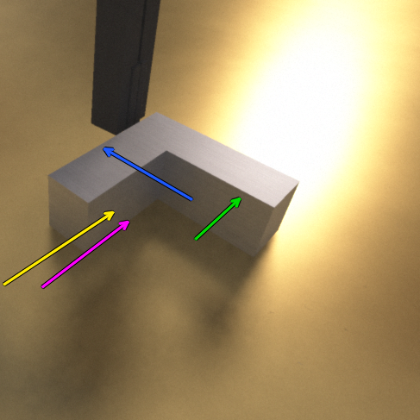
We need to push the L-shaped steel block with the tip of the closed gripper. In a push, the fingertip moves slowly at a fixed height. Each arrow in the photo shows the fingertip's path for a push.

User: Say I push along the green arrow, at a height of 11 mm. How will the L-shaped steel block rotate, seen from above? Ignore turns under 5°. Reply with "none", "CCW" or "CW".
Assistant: CCW
